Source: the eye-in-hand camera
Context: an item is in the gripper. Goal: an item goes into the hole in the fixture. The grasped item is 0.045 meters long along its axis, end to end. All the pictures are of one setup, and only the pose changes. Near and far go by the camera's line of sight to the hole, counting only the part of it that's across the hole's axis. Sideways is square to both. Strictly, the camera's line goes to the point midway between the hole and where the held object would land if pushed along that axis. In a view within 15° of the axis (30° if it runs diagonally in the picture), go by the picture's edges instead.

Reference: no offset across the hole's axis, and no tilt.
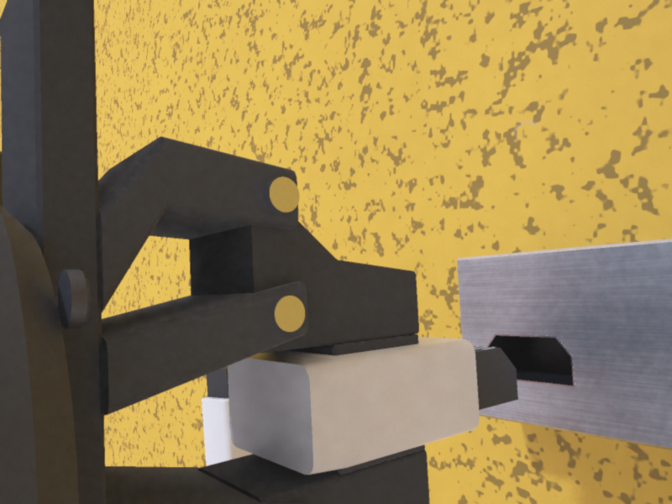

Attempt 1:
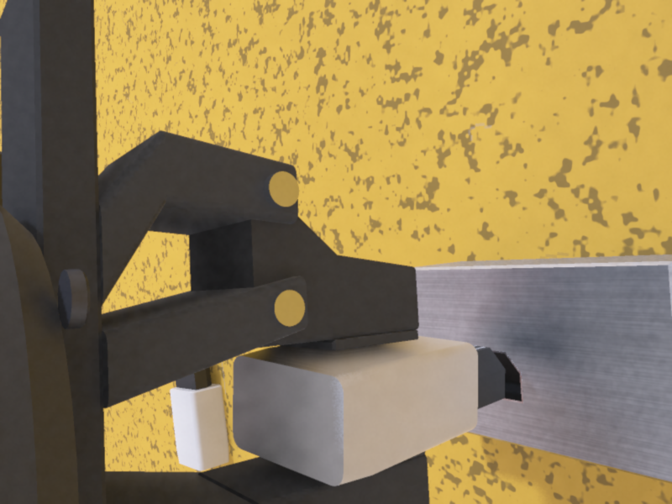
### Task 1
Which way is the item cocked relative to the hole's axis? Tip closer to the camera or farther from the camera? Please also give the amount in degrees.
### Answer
Farther, 7.8°

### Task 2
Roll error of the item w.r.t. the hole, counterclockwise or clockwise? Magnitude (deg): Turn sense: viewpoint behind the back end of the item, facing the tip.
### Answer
Clockwise, 3.3°

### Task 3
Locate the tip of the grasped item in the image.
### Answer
[457, 365]

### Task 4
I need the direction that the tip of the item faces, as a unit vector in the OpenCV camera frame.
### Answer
[0.68, -0.01, 0.73]

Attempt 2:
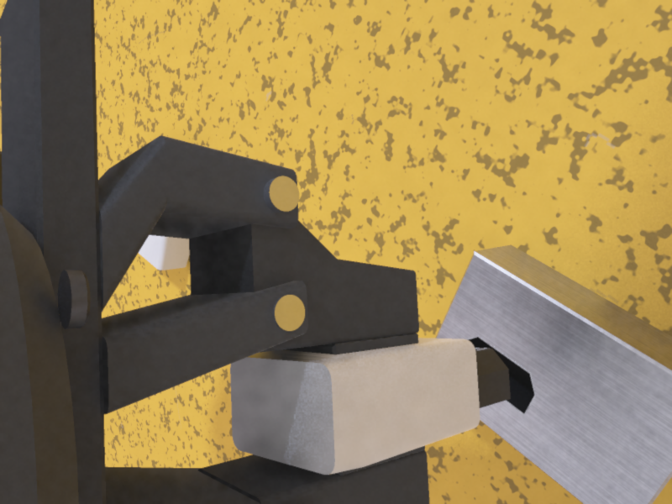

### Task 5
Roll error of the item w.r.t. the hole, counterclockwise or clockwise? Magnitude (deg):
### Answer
Counterclockwise, 34.1°

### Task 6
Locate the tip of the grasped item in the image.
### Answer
[461, 370]

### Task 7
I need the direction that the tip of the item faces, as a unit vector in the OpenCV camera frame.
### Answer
[0.72, 0.02, 0.69]

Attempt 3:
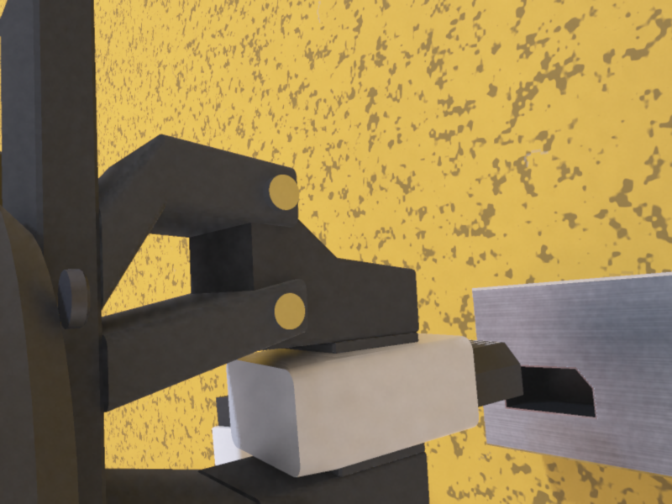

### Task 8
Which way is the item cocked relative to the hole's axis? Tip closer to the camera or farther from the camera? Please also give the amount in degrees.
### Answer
Closer, 5.1°

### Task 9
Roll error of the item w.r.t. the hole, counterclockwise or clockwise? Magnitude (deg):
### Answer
Clockwise, 2.1°

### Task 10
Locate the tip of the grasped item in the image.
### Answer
[477, 363]

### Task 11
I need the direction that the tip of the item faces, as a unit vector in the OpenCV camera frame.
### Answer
[0.84, -0.05, 0.55]

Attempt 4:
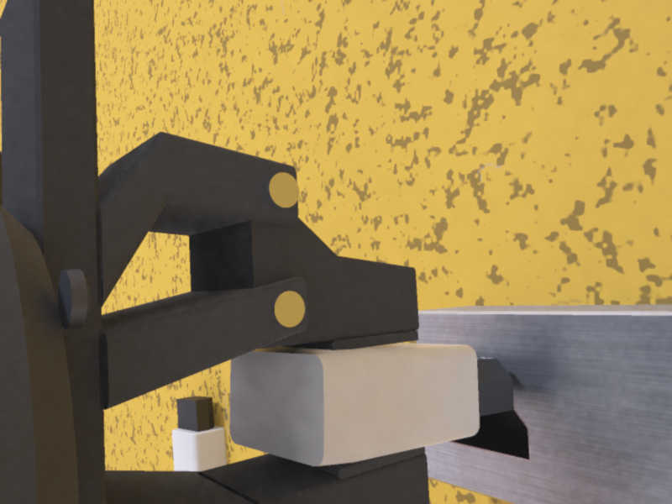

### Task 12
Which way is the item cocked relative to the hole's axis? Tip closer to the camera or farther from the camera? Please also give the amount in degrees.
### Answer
Farther, 4.7°

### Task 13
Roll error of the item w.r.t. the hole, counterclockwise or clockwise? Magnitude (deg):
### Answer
Counterclockwise, 1.2°

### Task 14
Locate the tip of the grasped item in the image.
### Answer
[466, 380]

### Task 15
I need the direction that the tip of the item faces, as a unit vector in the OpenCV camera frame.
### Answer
[0.75, 0.08, 0.65]

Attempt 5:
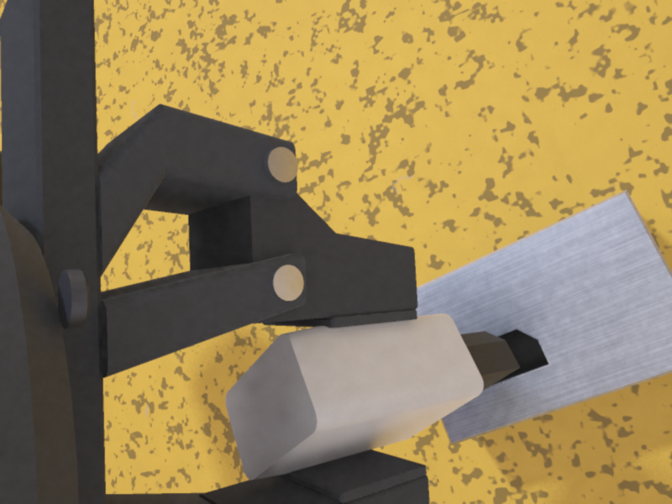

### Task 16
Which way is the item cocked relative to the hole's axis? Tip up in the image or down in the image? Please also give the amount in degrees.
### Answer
Up, 3.1°

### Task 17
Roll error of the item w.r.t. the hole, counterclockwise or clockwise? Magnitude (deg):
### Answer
Counterclockwise, 8.5°

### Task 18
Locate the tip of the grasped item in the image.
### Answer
[471, 369]

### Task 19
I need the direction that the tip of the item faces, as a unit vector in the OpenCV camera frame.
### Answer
[0.79, 0.00, 0.61]

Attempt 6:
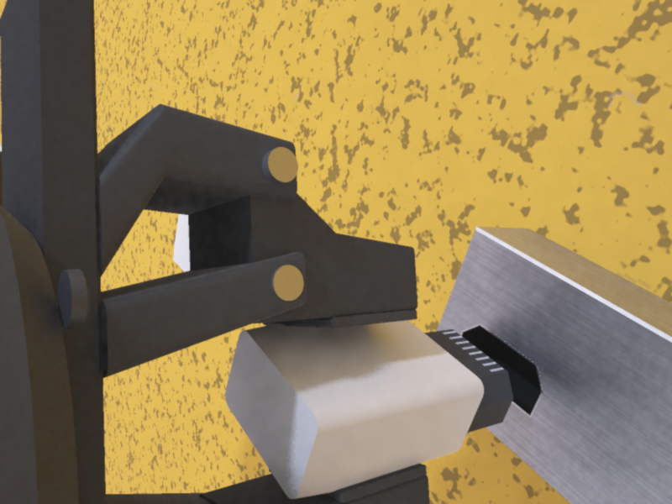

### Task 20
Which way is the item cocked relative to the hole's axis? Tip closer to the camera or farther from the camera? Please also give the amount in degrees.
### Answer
0.0°

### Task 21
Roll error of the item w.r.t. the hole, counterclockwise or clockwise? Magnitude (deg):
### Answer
0.0°

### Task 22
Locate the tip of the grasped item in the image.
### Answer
[471, 368]

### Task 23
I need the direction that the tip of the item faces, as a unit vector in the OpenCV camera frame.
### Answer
[0.79, 0.00, 0.61]

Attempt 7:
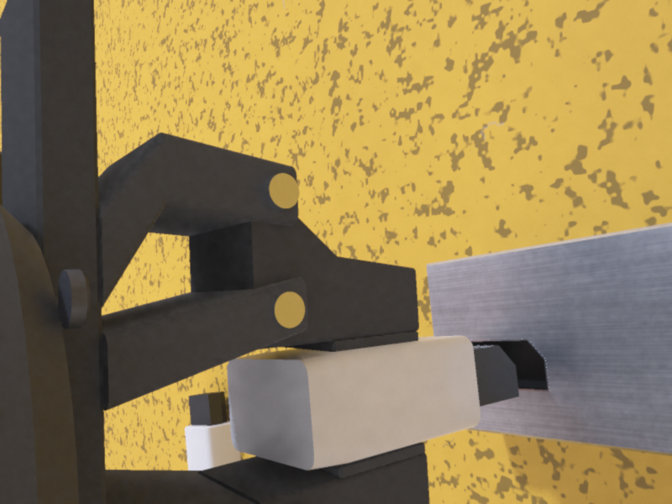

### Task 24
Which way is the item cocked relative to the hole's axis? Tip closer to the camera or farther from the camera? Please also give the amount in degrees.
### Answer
0.0°

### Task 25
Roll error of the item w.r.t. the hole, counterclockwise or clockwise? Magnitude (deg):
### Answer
0.0°

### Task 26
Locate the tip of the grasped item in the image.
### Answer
[471, 369]

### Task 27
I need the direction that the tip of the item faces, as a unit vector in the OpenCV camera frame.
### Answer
[0.79, 0.00, 0.61]
